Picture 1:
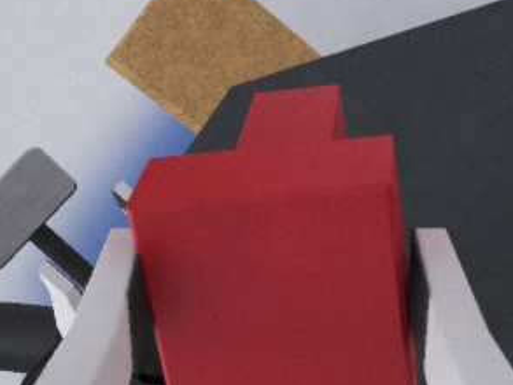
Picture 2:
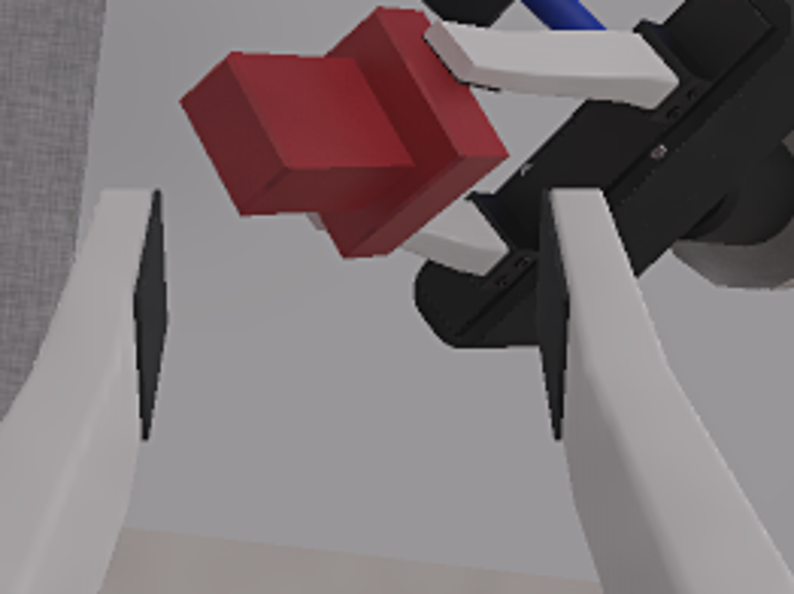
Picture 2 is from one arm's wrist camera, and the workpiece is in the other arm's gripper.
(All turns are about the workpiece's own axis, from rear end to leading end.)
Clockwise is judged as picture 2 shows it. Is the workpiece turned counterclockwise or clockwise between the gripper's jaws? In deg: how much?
clockwise, 8°
